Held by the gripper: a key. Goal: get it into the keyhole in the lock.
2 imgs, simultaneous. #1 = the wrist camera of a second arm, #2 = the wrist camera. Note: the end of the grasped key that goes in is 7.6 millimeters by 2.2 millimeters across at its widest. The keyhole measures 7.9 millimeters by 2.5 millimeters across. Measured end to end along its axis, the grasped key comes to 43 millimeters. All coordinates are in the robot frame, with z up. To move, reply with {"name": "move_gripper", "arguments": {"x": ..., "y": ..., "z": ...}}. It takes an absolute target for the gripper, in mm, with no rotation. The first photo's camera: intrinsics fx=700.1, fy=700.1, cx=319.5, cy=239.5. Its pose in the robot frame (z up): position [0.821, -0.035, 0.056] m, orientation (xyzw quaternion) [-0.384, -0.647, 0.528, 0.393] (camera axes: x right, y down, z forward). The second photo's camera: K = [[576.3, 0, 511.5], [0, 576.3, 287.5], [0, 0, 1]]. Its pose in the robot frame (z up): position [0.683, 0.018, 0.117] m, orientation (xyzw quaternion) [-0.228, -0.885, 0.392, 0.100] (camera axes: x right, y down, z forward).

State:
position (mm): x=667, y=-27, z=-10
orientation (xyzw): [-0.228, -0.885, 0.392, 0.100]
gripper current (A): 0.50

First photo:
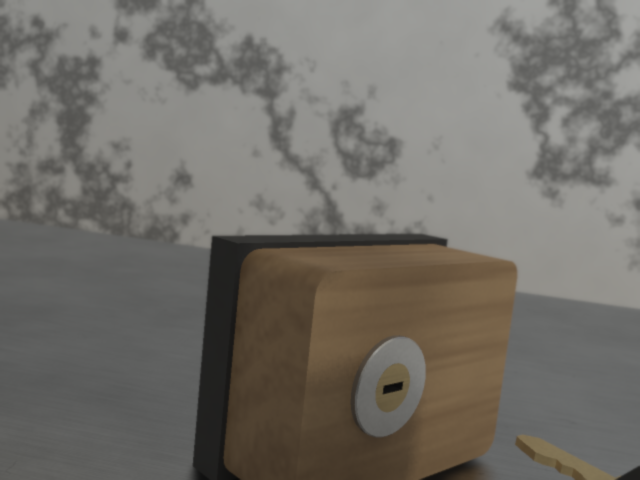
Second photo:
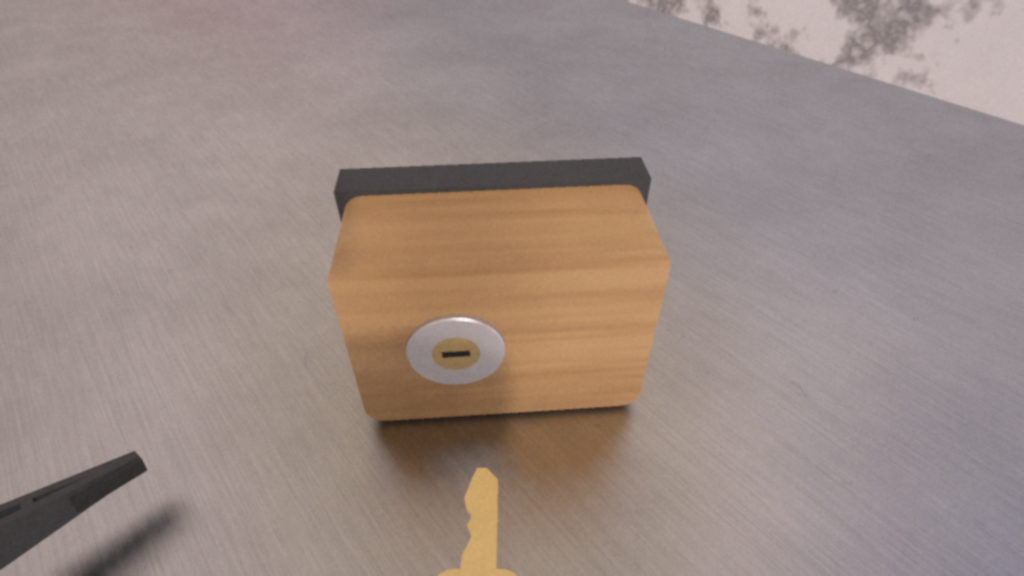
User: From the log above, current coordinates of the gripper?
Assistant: x=667, y=-27, z=-10
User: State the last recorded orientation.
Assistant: [-0.228, -0.885, 0.392, 0.100]
